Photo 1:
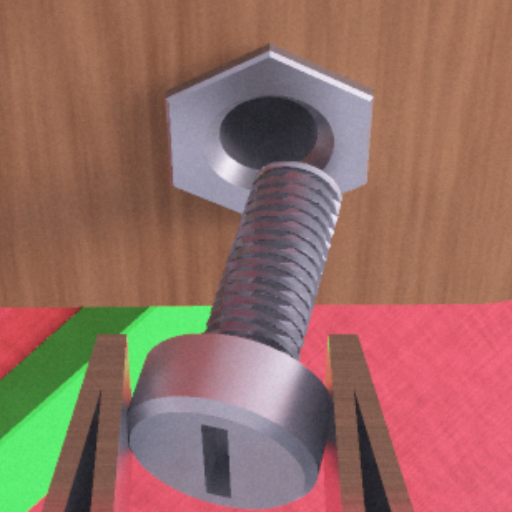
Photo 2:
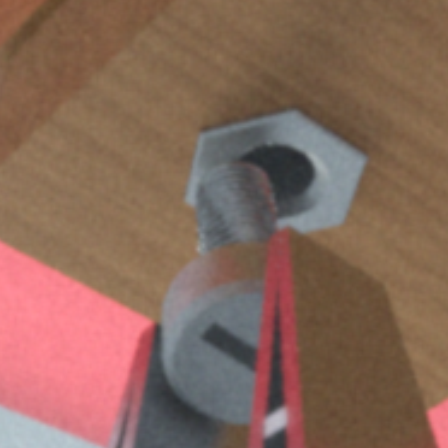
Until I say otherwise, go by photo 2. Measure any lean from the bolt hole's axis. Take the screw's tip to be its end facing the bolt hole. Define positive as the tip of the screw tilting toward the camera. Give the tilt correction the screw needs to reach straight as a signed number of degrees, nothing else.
16

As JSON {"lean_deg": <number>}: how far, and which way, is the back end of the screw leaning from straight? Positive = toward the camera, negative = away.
{"lean_deg": 16}

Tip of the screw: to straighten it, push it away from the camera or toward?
Toward

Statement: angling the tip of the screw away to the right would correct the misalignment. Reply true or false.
true

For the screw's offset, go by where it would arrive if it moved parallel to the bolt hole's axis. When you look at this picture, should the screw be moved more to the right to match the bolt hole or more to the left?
right

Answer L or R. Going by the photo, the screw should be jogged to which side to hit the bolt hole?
R

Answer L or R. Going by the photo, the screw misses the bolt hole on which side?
L
